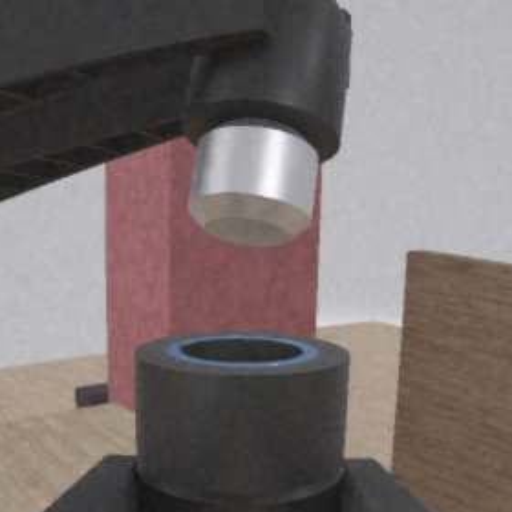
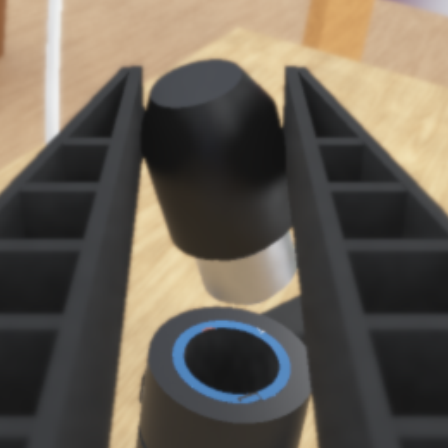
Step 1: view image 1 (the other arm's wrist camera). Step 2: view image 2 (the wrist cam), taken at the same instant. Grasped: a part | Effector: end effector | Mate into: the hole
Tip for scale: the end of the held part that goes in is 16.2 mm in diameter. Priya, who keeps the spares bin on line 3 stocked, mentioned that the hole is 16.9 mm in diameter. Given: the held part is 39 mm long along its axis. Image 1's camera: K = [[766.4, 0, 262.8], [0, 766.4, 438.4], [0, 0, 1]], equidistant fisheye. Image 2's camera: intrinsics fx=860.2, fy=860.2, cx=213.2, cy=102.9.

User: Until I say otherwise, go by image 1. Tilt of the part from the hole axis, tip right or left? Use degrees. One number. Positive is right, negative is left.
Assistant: -7

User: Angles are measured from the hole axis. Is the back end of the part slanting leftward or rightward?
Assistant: It slants rightward.

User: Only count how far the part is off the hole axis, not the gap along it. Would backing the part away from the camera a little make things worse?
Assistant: No

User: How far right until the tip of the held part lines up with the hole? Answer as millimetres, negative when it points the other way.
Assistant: 0

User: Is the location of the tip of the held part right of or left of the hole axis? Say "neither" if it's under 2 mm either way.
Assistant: neither

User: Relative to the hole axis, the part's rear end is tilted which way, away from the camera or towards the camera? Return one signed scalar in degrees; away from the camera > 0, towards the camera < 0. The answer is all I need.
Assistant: +21

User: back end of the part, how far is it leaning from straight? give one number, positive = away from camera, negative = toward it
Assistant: +21°
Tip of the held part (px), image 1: [246, 232]
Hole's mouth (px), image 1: [241, 350]
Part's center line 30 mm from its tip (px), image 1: [275, 40]
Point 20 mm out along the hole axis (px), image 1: [244, 202]
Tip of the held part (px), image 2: [252, 281]
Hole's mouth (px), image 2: [231, 359]
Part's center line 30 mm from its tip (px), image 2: [210, 132]
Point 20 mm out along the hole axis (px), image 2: [248, 264]
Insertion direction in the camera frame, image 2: [-0.13, 0.90, 0.41]
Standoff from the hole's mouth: 16 mm
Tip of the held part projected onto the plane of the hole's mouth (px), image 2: [239, 355]
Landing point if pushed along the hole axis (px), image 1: [244, 352]

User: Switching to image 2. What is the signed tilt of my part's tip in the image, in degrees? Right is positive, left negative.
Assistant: 20°

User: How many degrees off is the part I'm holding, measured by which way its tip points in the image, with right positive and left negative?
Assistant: 20°

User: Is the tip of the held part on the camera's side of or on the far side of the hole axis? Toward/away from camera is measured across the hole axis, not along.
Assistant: Far side

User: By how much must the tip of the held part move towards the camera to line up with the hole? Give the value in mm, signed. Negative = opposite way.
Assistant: +1
